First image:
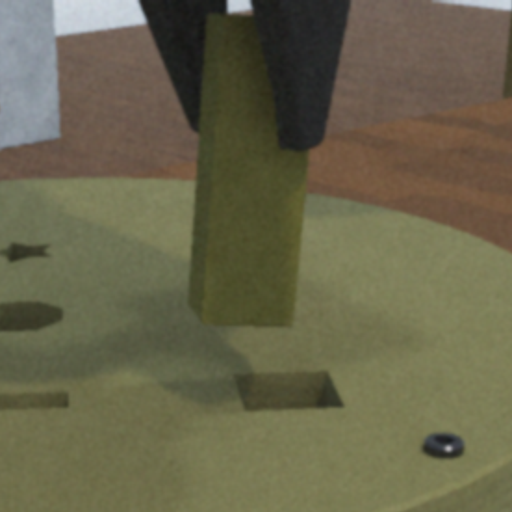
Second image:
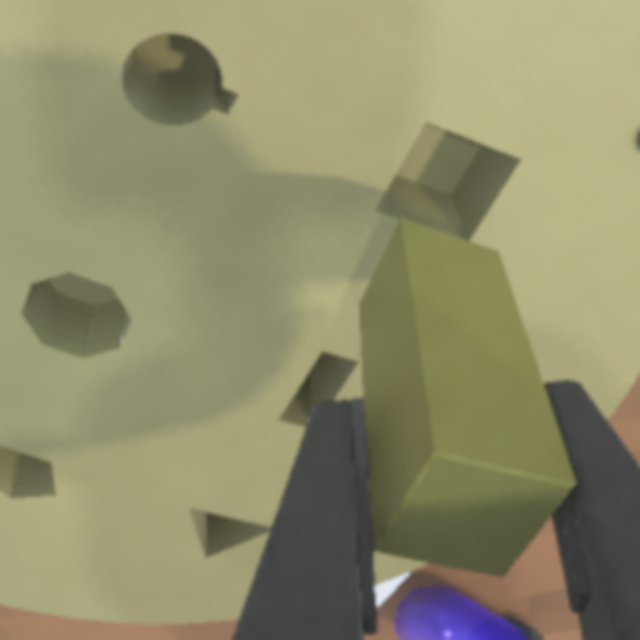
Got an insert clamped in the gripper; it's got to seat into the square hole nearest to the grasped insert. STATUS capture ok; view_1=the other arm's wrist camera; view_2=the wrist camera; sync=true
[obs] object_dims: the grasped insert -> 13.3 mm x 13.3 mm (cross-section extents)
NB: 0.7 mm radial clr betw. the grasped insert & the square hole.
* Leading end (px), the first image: x=238, y=316
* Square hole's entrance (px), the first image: x=287, y=390
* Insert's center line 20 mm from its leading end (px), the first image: x=249, y=177
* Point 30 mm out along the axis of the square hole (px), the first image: x=294, y=192
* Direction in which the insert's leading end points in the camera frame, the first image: [-0.04, 0.93, 0.36]
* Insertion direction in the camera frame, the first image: [0.03, 0.88, 0.47]
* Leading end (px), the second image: x=428, y=277
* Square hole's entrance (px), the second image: x=448, y=185
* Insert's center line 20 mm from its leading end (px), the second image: x=445, y=373
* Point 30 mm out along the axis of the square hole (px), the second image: x=500, y=335
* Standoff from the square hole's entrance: 12 mm
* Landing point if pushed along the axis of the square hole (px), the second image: x=414, y=225
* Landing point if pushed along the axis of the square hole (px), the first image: x=237, y=389
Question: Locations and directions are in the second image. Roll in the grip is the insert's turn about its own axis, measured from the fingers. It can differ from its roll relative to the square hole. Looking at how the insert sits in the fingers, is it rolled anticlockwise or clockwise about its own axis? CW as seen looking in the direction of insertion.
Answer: Clockwise
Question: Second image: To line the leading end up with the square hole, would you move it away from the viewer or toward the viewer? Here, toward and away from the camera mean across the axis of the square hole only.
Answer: Toward
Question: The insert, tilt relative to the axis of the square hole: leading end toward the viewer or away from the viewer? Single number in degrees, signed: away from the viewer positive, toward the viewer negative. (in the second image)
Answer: +8.0
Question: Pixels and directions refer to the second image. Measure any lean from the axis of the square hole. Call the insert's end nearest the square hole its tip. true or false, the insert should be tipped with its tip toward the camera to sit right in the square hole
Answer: true
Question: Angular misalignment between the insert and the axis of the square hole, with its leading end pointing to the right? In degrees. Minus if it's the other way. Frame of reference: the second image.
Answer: +2.0
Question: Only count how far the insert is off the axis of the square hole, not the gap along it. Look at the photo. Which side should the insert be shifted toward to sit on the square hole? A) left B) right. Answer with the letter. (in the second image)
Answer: B
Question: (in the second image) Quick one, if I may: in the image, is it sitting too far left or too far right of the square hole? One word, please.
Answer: left
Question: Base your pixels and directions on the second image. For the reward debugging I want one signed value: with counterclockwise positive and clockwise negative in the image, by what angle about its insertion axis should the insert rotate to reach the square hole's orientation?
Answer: -3.6°
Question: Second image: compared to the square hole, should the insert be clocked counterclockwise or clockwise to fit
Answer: clockwise
